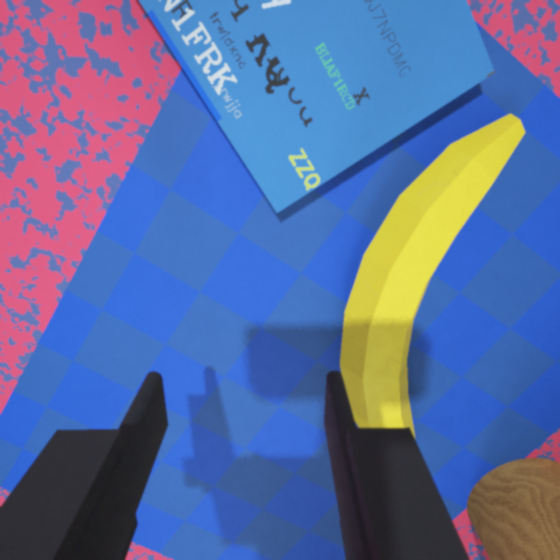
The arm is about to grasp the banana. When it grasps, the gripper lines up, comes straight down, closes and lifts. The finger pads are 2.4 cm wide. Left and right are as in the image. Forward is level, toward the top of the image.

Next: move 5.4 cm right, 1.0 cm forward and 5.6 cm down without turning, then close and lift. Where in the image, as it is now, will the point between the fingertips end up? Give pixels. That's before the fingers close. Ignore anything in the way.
(370, 301)

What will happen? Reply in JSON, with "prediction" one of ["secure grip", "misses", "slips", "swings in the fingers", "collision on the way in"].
{"prediction": "secure grip"}

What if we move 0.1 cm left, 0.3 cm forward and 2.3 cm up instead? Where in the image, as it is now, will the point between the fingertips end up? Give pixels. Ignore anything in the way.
(235, 442)

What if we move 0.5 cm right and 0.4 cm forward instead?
(259, 390)
